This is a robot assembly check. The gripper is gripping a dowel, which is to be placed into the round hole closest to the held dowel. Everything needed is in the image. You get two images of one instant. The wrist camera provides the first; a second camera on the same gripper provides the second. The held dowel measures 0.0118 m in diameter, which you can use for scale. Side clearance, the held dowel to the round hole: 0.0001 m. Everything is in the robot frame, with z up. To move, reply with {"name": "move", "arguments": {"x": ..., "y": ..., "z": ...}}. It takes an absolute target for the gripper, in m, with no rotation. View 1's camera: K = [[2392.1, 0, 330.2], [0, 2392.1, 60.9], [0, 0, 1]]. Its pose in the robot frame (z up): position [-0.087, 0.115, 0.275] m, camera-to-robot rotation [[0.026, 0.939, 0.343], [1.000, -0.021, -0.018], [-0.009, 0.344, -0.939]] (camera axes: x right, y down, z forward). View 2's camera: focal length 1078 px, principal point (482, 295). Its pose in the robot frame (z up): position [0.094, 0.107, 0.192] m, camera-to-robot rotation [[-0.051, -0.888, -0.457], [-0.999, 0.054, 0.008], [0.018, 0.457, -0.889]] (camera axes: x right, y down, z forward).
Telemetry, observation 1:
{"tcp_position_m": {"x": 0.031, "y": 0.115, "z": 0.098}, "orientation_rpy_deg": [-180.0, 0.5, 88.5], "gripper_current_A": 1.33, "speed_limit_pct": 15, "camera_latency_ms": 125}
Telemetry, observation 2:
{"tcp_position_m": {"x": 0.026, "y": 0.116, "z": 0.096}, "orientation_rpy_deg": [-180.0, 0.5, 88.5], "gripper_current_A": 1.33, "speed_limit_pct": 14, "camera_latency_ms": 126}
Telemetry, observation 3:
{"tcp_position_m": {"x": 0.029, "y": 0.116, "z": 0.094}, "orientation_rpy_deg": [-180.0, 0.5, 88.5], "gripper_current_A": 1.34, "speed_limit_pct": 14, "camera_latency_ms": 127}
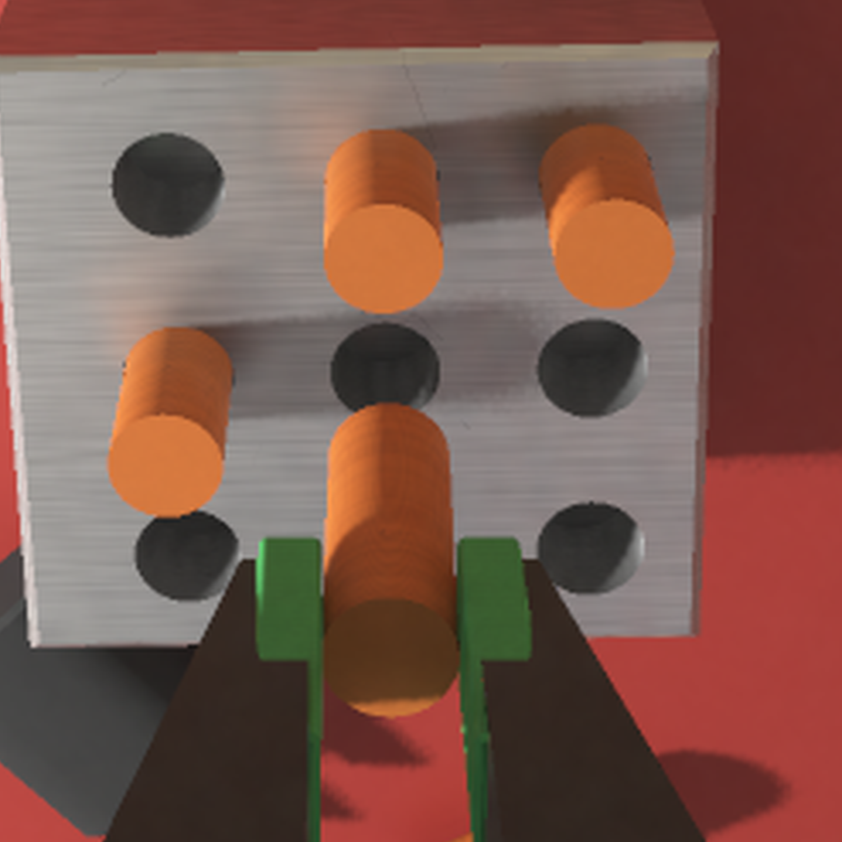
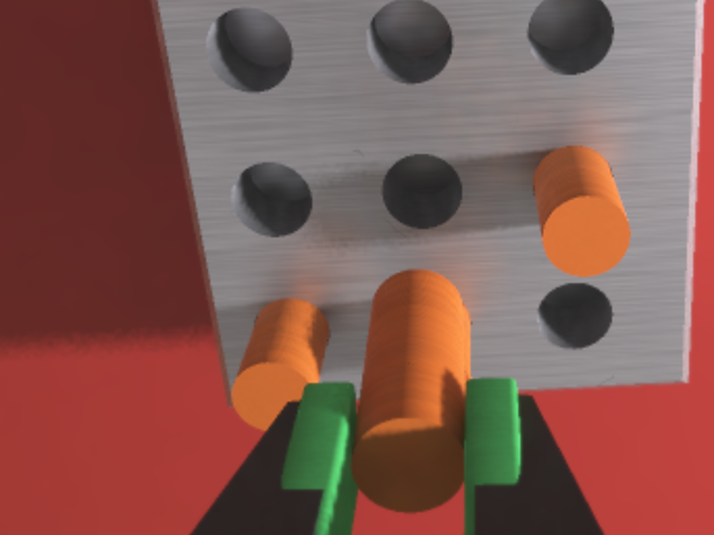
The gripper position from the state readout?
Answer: {"x": 0.029, "y": 0.116, "z": 0.094}
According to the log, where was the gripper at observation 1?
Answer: {"x": 0.031, "y": 0.115, "z": 0.098}
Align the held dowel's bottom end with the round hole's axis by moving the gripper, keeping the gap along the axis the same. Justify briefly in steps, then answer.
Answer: Now at {"x": 0.029, "y": 0.116, "z": 0.094}
Move by {"x": 0.005, "y": 0.000, "z": 0.000}
x: 0.029 + 0.005 = 0.034
y: 0.116 + 0.000 = 0.116
z: 0.094 + 0.000 = 0.094
So: {"name": "move", "arguments": {"x": 0.034, "y": 0.116, "z": 0.094}}
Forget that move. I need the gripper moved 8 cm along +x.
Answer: {"name": "move", "arguments": {"x": 0.109, "y": 0.116, "z": 0.094}}
